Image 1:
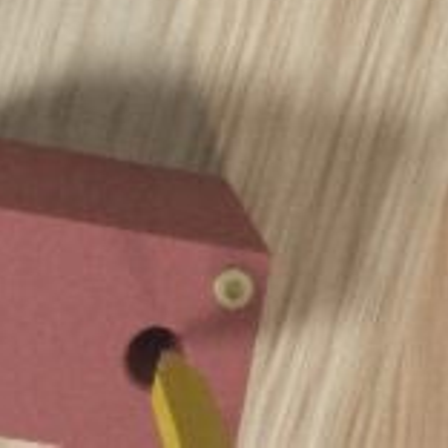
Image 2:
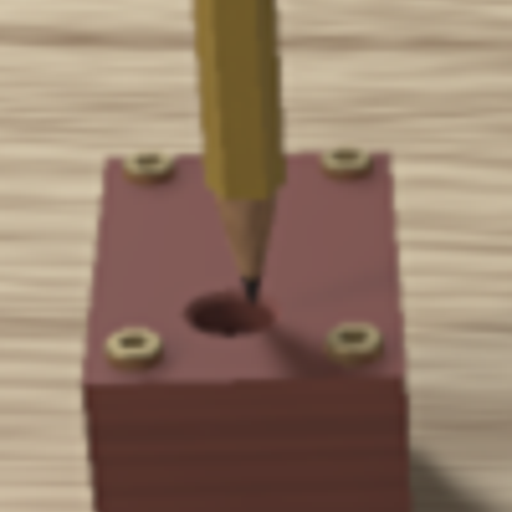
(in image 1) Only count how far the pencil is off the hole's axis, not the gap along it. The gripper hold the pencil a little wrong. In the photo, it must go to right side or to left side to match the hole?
Left side

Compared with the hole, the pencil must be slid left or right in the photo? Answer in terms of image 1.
Left

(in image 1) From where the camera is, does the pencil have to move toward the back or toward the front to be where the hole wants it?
back

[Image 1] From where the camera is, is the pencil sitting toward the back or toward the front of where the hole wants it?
front
